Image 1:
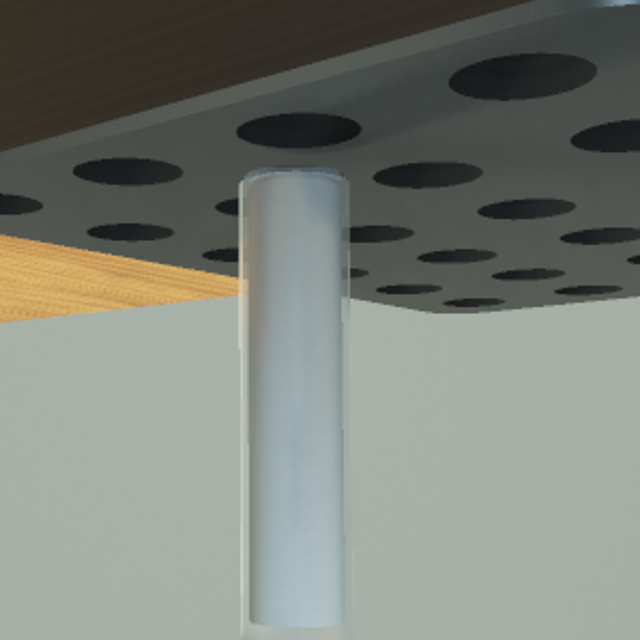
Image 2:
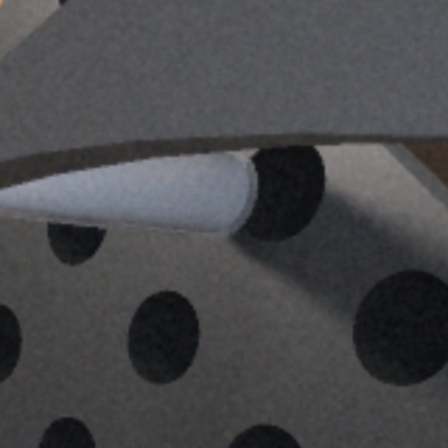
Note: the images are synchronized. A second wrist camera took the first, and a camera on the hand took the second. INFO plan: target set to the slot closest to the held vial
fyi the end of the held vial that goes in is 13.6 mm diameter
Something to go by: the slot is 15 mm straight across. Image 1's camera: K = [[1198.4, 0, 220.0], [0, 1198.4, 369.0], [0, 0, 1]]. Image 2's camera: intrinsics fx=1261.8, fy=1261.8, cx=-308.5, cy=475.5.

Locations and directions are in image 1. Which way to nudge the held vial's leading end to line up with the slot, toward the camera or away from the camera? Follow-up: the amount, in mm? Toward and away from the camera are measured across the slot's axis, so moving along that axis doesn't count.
6 mm toward
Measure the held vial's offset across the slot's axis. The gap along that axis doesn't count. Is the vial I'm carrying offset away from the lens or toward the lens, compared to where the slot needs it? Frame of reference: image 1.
It's offset away from the lens.
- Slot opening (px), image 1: [298, 131]
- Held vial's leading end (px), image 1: [294, 177]
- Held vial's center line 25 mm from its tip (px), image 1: [295, 377]
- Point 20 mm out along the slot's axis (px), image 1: [300, 297]
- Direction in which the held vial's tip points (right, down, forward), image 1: [0.00, -1.00, 0.09]
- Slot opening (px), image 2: [279, 189]
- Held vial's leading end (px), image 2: [223, 194]
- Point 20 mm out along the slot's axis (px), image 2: [176, 175]
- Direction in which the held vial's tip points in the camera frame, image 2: [0.90, 0.00, 0.43]
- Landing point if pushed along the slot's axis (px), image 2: [242, 196]
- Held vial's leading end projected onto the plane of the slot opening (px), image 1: [293, 146]
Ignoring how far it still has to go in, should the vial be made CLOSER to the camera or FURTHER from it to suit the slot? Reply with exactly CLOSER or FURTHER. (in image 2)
CLOSER
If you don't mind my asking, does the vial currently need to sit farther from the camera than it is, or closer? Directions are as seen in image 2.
closer
